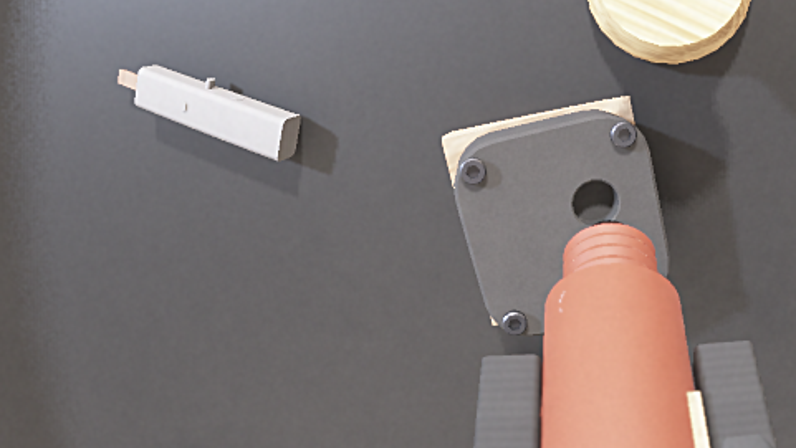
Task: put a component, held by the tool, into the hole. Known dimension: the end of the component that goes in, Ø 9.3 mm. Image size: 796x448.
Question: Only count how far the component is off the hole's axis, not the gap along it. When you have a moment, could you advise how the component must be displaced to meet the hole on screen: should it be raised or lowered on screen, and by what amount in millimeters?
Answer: Raised, 1.6 mm
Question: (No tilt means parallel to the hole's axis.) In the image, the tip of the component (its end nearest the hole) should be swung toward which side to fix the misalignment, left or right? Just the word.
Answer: left
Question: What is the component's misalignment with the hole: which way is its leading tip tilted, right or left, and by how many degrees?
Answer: Right, 9 degrees
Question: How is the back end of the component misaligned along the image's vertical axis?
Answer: Tilted down
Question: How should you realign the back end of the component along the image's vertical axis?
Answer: Tilt it up
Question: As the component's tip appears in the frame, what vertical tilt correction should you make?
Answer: Tip tilted down
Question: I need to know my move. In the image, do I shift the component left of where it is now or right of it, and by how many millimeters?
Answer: Right of it, 1.6 mm
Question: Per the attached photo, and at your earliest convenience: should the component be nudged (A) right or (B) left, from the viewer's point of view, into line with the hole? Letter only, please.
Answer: A
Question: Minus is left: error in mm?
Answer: -1.6 mm
